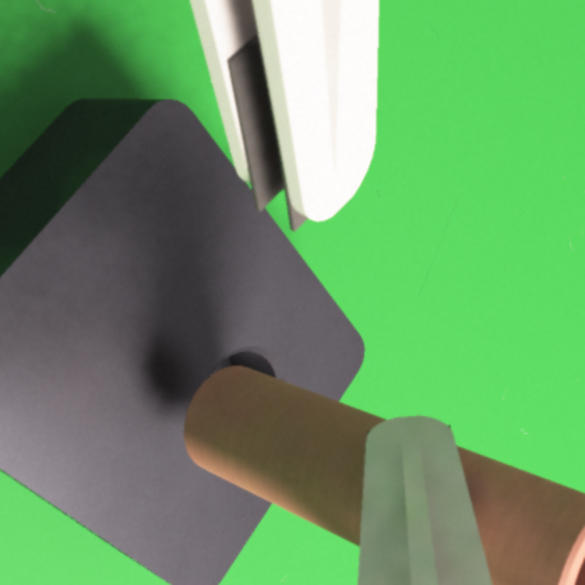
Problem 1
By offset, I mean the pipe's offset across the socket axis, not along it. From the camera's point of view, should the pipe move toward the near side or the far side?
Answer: Toward the far side.

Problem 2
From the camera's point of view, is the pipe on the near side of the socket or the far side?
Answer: The near side.

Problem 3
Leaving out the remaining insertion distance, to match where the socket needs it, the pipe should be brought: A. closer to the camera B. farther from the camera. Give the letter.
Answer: B

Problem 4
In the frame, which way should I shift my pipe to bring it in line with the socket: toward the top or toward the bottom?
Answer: top

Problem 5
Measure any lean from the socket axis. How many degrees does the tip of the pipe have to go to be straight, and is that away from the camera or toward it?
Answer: 3.4°, away from the camera

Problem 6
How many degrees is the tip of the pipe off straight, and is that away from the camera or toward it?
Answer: 3.4°, toward the camera

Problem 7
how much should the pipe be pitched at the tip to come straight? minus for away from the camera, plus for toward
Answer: -3.4°
